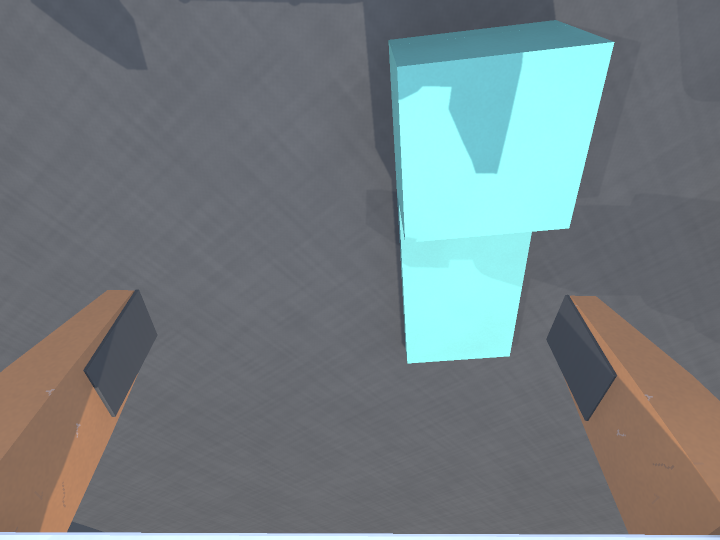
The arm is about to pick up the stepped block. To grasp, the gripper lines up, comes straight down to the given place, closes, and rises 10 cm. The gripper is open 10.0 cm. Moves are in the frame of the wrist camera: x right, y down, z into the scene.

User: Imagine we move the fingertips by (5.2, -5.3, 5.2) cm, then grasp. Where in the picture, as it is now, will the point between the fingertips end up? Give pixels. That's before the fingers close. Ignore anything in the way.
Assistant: (493, 158)

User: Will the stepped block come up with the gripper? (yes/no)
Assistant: yes

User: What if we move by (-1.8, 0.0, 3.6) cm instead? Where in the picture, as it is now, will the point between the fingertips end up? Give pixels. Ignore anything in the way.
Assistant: (300, 303)

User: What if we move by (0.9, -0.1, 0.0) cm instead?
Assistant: (391, 311)

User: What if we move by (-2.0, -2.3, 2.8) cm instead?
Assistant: (291, 232)
